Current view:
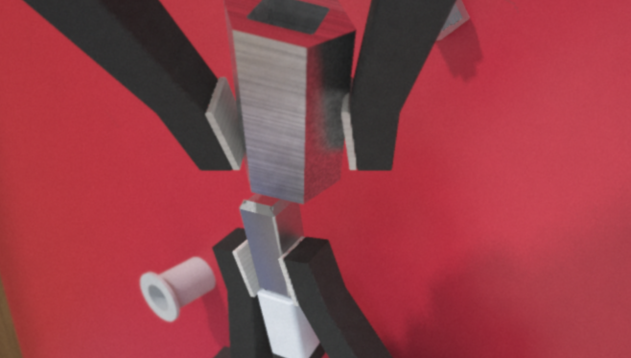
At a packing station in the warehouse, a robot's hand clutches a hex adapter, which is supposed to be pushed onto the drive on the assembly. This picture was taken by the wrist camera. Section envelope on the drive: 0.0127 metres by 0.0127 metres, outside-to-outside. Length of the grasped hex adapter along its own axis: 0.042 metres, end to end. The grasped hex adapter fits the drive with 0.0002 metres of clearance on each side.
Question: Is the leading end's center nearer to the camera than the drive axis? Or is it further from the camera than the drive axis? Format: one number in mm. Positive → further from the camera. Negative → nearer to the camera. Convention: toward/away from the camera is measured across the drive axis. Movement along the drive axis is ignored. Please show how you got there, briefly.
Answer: Leading end at (291, 169), drive at (268, 196)
Gap along the axis ≈ 10.9 mm
Pushed straight on, it lands at (297, 203)
Its miss has a component of 11.9 px nearer to the camera
Scale that way ≈ 1.73 px/mm
Offset = 11.9 / 1.73 = 6.9 mm
So: -6.9
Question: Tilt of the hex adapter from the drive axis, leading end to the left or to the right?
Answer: Left
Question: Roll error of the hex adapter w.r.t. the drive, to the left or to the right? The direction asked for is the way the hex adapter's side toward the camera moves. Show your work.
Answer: Across its leading end, its midline runs from (246, 158) to (337, 180)
Matched to the drive, that would run from (252, 151) to (332, 187)
So it's rolled about 15° to the right
So: Right
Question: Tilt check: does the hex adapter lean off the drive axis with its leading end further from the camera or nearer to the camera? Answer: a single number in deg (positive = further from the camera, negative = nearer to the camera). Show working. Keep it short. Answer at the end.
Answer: If it were straight, the hex adapter would be seen about 64° from end-on
It's seen about 47° from end-on
Its back end leans 64 - 47 = 17° nearer to the camera, so its leading end points further from the camera
So: 17
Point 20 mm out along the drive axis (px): (254, 131)
